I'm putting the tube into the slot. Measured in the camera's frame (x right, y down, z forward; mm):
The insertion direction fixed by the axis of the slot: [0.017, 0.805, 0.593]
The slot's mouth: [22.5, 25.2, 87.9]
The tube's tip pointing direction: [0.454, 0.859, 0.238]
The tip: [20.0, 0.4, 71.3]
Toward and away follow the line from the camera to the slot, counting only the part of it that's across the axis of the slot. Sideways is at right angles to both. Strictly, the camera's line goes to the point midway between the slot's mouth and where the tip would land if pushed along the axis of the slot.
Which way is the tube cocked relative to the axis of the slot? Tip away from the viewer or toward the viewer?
Toward
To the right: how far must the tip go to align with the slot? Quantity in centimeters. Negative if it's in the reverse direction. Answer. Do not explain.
0.2
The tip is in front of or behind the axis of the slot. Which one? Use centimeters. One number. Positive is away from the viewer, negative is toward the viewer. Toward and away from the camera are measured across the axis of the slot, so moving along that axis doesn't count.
0.1
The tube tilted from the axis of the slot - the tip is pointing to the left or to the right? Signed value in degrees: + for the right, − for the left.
31
